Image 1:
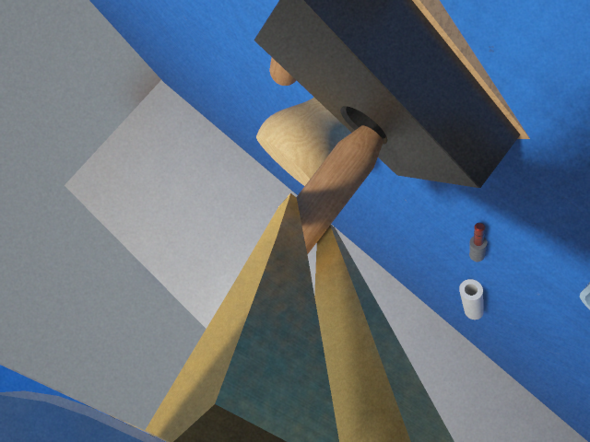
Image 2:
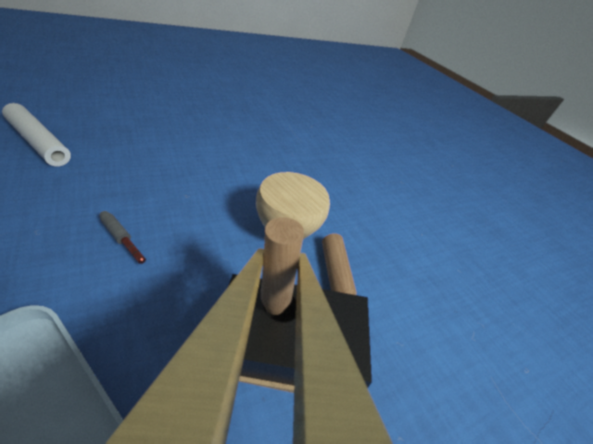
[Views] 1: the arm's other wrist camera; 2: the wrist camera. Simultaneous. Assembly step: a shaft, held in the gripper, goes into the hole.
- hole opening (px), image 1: [363, 125]
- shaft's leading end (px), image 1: [371, 135]
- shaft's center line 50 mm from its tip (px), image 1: [304, 221]
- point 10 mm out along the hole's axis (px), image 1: [350, 143]
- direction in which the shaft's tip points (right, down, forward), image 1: [0.61, -0.79, 0.01]
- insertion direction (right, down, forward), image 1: [0.60, -0.80, 0.01]
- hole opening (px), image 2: [282, 305]
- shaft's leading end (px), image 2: [274, 306]
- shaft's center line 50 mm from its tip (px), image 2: [281, 257]
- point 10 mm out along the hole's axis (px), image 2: [283, 296]
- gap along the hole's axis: 1.2 mm
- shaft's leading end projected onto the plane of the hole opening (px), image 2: [274, 307]
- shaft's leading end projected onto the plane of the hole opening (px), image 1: [373, 132]

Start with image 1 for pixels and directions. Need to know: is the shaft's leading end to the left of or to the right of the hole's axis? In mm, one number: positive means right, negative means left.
+5.5

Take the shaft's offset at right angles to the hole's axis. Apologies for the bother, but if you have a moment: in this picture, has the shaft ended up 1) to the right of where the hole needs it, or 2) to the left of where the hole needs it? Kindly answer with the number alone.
1
